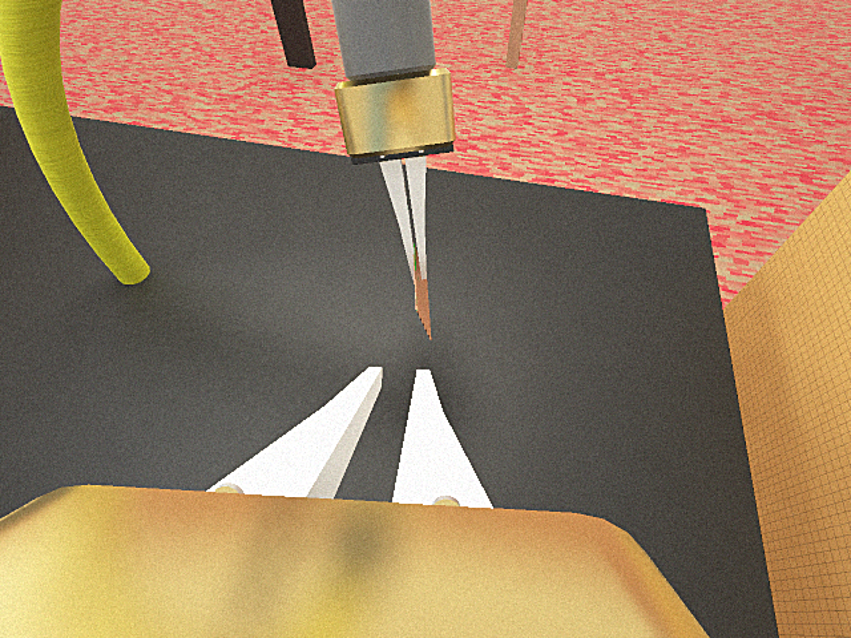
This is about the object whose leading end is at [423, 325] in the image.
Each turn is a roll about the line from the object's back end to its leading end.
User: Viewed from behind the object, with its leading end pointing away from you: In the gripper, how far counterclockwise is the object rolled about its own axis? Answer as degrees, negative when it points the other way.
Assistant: -9
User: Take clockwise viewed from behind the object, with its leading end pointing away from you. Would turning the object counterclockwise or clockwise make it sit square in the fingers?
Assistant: counterclockwise
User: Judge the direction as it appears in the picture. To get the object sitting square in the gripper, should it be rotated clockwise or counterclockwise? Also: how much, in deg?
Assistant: clockwise, 9°
